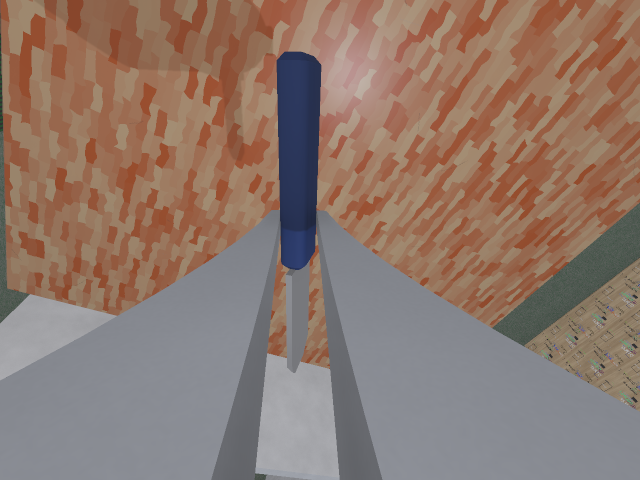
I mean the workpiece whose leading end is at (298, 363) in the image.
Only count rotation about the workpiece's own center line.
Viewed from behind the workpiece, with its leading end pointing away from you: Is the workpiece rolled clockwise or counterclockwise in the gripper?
Clockwise
